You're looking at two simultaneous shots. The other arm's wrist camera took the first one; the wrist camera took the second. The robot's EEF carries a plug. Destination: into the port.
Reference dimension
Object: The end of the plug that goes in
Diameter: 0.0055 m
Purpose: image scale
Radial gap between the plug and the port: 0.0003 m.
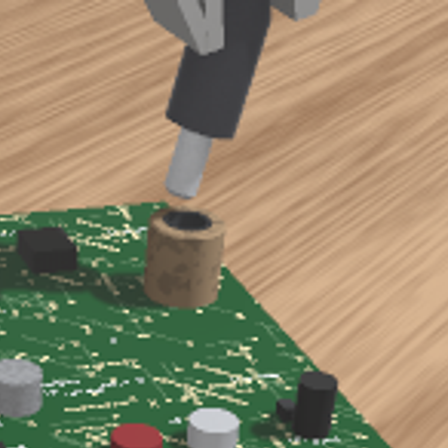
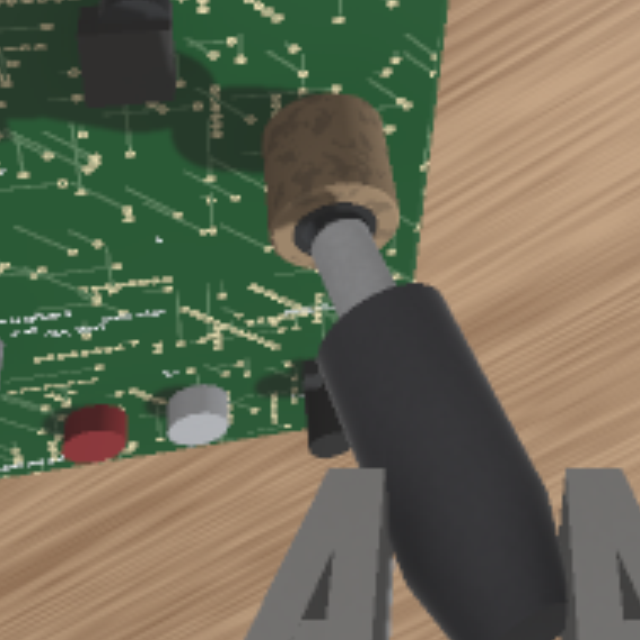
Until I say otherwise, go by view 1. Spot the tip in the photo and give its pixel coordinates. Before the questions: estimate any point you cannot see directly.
[178, 194]
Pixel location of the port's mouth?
[187, 220]
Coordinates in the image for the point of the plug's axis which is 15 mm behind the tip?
[207, 100]
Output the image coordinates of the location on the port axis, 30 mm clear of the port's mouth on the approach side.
[206, 25]
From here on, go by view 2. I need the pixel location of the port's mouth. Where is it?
[335, 230]
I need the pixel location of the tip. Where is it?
[336, 233]
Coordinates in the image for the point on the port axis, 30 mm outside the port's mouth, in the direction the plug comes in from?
[381, 573]
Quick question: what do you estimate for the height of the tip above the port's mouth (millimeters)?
3.0
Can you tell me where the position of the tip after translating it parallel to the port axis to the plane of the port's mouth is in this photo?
[332, 207]
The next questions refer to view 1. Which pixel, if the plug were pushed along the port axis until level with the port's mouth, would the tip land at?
[177, 212]
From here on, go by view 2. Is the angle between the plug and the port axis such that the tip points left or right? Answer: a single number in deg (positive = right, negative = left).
-14
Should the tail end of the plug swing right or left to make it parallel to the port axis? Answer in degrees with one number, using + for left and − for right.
14
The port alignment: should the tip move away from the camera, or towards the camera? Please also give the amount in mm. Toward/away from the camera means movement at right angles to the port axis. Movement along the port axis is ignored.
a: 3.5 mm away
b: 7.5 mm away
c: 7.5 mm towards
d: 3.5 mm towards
a
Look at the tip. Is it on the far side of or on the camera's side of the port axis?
Camera's side
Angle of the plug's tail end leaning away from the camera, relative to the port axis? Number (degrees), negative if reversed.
0
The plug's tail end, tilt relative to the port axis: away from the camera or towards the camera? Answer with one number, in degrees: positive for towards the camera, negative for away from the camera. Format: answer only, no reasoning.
0
